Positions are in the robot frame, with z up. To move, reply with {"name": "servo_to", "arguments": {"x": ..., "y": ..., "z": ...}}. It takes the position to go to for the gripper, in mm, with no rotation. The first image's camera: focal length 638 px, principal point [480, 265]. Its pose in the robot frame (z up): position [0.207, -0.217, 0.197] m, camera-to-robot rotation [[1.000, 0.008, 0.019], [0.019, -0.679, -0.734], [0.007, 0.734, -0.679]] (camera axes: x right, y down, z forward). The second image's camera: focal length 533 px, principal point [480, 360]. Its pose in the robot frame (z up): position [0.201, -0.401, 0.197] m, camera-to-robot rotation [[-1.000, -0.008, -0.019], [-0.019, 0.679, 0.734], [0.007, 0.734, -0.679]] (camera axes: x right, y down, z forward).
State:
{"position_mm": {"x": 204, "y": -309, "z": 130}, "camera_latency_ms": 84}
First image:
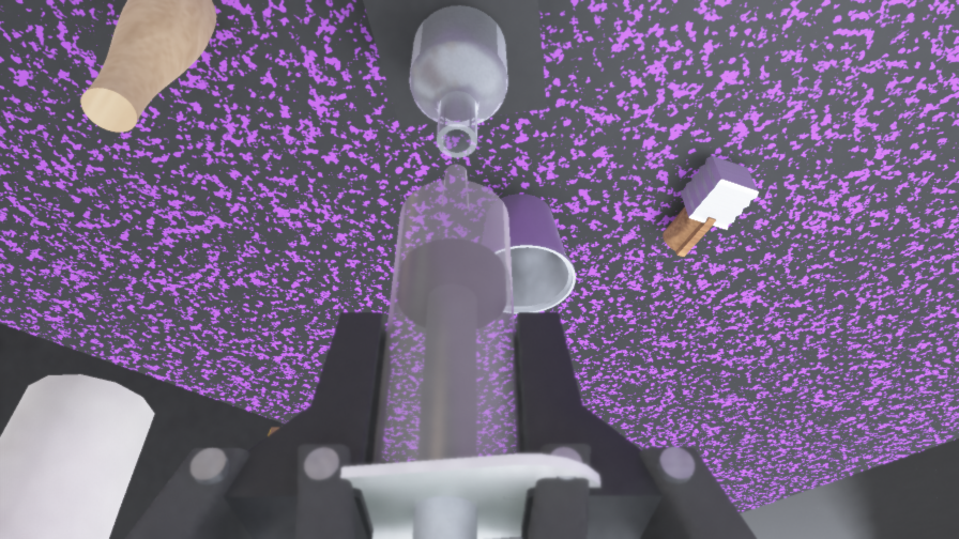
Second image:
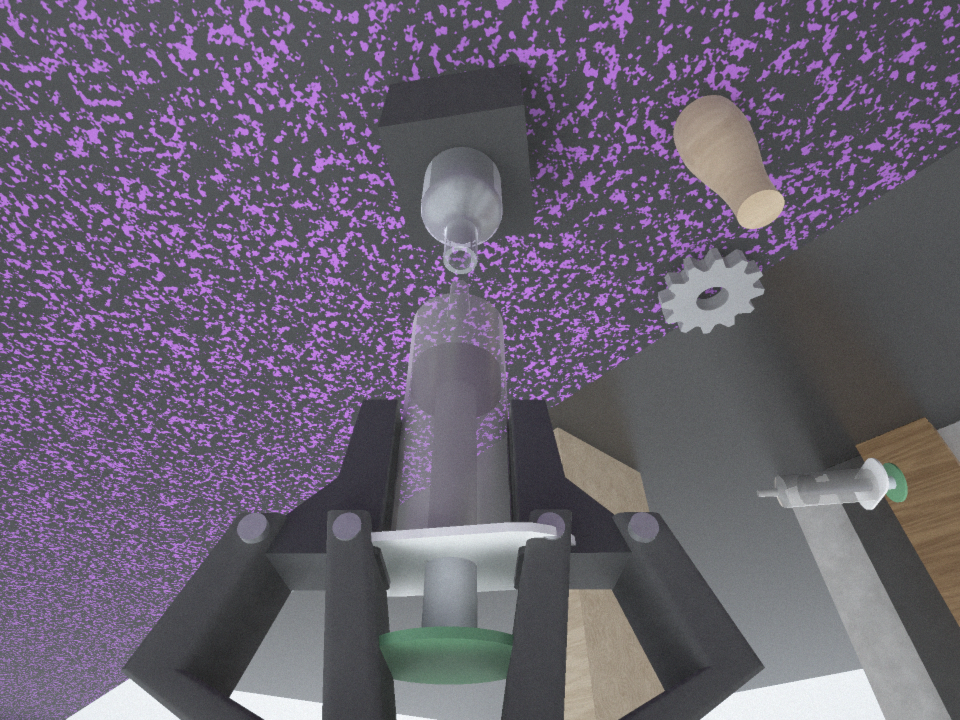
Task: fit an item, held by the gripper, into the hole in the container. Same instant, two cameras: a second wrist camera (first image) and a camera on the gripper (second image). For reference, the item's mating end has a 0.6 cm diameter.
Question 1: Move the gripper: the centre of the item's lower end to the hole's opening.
{"name": "servo_to", "arguments": {"x": 204, "y": -309, "z": 118}}

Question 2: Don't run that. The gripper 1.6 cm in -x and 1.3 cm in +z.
{"name": "servo_to", "arguments": {"x": 188, "y": -309, "z": 143}}
